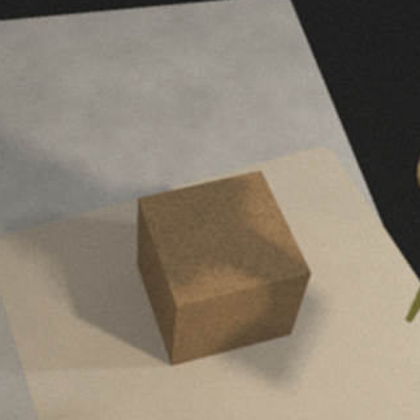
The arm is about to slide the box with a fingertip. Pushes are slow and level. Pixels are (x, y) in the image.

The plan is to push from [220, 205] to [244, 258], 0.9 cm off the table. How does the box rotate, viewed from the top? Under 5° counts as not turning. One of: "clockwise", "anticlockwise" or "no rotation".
clockwise

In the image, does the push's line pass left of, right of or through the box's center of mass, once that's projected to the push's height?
Right of it

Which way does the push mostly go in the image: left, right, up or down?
down
